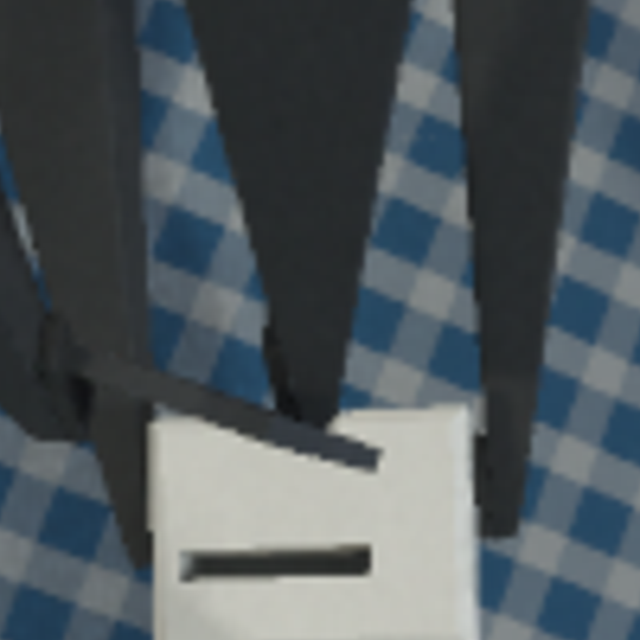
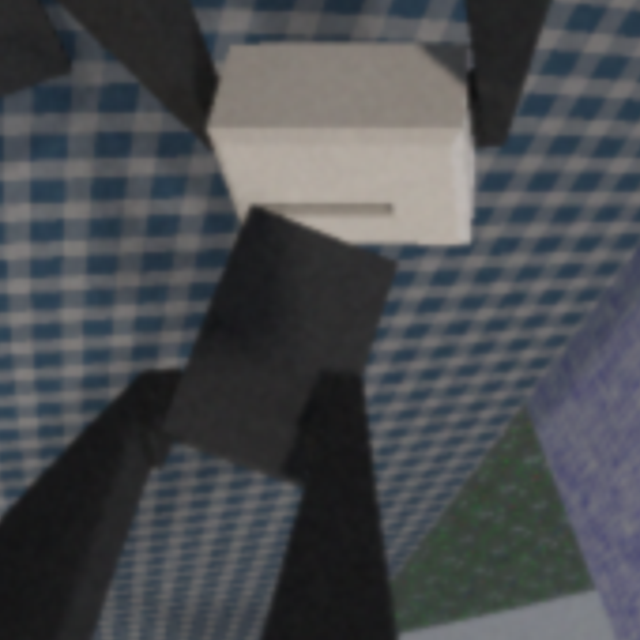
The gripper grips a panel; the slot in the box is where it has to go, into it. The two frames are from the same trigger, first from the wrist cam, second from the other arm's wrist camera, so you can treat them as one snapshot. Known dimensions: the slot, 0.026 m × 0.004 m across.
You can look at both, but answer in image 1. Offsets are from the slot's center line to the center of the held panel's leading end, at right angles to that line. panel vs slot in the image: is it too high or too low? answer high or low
high

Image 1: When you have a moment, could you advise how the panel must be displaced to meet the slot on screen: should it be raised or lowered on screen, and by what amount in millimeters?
Lowered, 16 mm

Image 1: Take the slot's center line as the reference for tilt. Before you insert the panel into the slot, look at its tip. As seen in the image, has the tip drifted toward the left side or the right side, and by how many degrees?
The right side, 11 degrees

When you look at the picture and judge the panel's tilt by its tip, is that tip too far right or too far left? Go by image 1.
The tip is too far right.

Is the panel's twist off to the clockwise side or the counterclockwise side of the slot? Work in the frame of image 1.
clockwise

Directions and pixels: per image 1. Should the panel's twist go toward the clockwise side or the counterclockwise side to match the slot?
counterclockwise

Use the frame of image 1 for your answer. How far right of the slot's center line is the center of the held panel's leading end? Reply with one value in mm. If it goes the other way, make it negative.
4

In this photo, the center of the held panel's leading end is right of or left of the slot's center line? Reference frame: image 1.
Right

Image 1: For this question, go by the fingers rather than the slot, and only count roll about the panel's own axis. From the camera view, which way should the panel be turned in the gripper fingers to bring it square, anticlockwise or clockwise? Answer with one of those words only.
anticlockwise
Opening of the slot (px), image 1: (274, 562)
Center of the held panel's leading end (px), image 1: (288, 428)
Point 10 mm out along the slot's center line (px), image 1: (262, 559)
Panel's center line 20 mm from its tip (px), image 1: (230, 410)
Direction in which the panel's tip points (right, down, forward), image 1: [0.21, -0.05, 0.98]
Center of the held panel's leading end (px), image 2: (323, 236)
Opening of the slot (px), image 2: (322, 209)
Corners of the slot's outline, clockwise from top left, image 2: (251, 202), (392, 203), (394, 216), (255, 215)
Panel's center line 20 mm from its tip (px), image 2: (283, 346)
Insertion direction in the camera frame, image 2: [0.00, -0.86, 0.52]
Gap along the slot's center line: 17 mm
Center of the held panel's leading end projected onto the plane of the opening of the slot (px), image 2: (336, 154)
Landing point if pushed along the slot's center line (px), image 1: (307, 444)

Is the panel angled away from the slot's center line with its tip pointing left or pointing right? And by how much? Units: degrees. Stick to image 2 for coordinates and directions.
10° right

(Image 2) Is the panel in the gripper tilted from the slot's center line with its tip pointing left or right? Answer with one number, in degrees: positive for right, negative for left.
10
